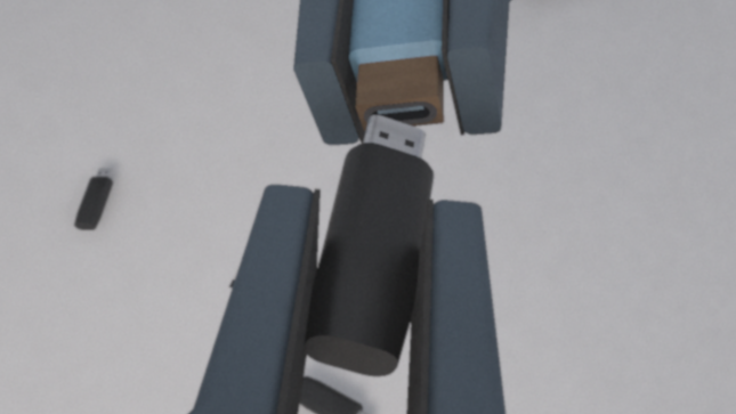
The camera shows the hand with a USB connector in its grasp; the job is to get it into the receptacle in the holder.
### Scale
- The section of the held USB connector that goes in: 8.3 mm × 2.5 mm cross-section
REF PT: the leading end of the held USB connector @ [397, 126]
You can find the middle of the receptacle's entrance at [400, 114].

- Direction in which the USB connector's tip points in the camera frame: [0.13, -0.72, 0.68]
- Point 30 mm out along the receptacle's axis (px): [395, 304]
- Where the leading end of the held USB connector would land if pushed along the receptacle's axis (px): [398, 102]
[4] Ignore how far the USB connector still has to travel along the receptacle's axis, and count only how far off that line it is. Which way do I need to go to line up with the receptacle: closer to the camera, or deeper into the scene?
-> Deeper into the scene.
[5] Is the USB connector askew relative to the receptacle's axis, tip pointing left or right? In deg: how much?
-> Right, 7 degrees
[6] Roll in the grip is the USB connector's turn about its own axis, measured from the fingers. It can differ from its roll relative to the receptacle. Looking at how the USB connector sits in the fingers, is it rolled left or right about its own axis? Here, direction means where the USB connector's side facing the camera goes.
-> Right
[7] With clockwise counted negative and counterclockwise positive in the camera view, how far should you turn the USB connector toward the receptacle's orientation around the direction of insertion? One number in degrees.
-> +29°
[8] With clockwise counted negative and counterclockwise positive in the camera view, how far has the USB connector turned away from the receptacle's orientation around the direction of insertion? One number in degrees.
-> -29°
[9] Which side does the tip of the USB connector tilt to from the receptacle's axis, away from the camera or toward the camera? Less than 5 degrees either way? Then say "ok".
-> ok
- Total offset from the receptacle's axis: 3 mm
